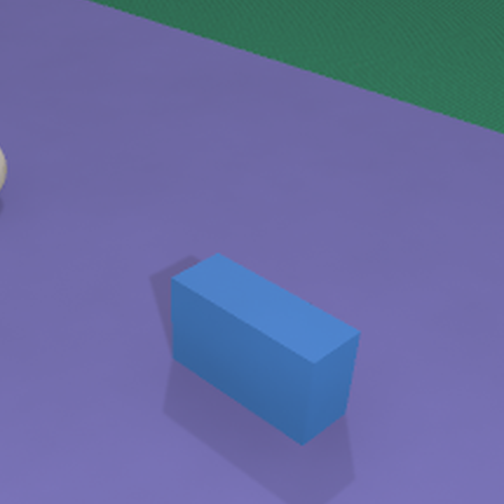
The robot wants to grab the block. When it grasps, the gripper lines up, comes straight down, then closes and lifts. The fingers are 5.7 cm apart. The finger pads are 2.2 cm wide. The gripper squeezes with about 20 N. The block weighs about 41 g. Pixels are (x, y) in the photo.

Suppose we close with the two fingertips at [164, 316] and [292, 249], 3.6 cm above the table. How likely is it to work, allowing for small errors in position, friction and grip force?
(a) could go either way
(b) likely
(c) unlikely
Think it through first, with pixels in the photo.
Way in: clear.
Between the pads: nothing. They close 0.2 cm short of it.
Answer: c
